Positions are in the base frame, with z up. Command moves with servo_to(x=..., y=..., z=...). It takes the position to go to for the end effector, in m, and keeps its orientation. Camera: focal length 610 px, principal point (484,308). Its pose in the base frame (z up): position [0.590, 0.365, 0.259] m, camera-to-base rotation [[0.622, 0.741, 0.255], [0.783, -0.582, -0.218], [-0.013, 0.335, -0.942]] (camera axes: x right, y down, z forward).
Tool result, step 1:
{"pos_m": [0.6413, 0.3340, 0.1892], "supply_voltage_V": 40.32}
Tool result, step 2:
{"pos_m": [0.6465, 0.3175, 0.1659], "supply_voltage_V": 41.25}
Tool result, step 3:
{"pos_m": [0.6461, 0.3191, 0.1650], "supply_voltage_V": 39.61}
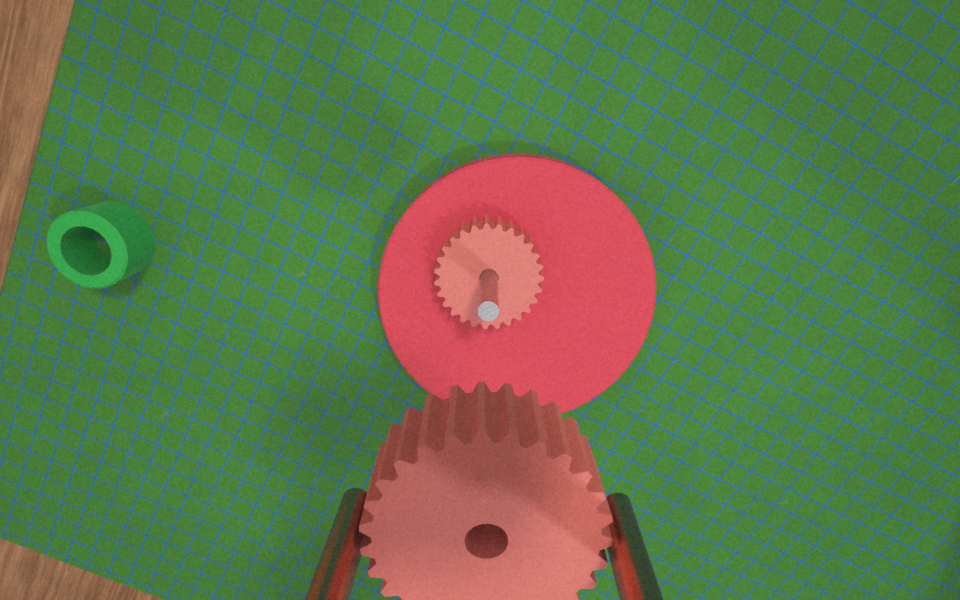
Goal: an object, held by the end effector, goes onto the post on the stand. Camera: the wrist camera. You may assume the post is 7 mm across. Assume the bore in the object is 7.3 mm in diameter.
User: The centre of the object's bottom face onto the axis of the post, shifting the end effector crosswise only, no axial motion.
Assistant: servo_to(x=0.6440, y=0.3207, z=0.1650)
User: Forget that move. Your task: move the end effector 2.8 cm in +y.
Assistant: servo_to(x=0.6461, y=0.3471, z=0.1650)
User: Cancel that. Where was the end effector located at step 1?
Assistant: [0.6413, 0.3340, 0.1892]
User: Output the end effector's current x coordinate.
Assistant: 0.6461 m
